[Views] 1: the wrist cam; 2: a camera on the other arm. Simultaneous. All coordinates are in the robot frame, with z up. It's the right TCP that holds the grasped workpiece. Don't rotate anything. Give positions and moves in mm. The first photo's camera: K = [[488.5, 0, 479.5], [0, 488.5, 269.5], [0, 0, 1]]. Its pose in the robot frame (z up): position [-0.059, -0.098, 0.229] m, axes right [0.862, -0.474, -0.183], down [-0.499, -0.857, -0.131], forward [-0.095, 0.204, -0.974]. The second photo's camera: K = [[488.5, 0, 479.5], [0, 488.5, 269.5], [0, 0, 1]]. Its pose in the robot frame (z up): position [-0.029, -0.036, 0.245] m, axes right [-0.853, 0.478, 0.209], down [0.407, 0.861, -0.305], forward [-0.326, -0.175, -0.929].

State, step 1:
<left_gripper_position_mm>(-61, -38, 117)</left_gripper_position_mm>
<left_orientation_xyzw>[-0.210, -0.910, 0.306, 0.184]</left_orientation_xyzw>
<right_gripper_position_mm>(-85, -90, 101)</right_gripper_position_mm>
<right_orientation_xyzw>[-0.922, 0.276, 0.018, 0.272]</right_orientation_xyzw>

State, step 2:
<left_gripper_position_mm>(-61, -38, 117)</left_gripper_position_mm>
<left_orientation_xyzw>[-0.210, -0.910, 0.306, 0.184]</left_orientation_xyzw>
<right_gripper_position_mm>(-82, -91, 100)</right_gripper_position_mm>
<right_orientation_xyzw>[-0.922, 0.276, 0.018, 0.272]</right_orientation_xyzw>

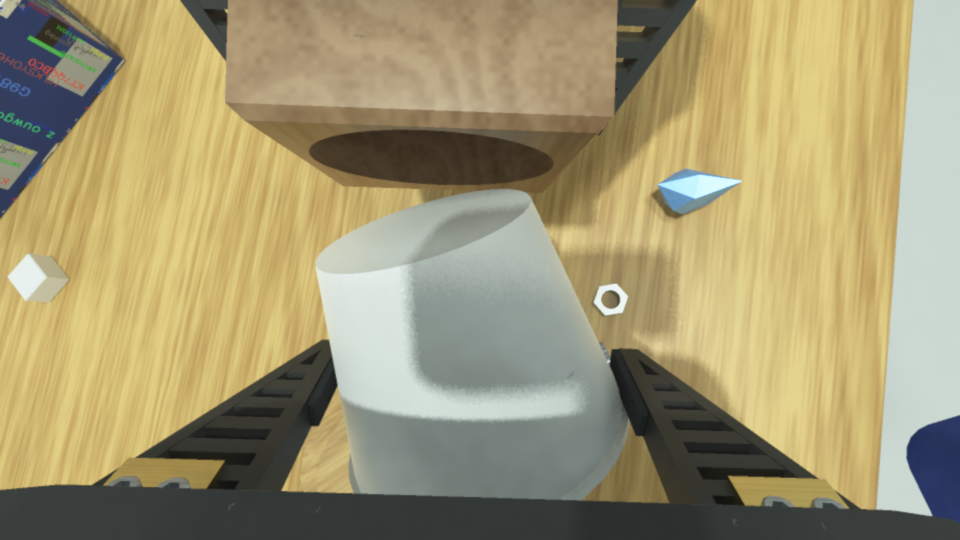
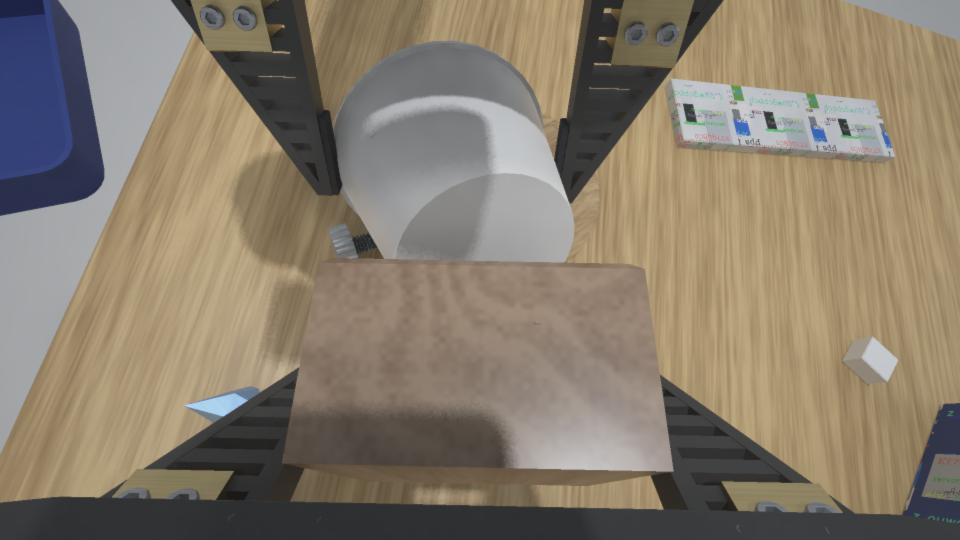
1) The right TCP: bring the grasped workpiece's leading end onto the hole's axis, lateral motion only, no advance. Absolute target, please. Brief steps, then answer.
Now at (-82, -91, 100)
Move by (1, 0, -4)
x: -82 + 1 = -81
y: -91 + 0 = -91
z: 100 - 4 = 96
So: (-81, -91, 96)
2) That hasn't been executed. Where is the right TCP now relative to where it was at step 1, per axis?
(3, -1, -1)
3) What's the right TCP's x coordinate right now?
-82 mm
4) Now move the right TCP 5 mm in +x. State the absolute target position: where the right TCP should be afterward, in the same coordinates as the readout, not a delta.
(-77, -91, 100)
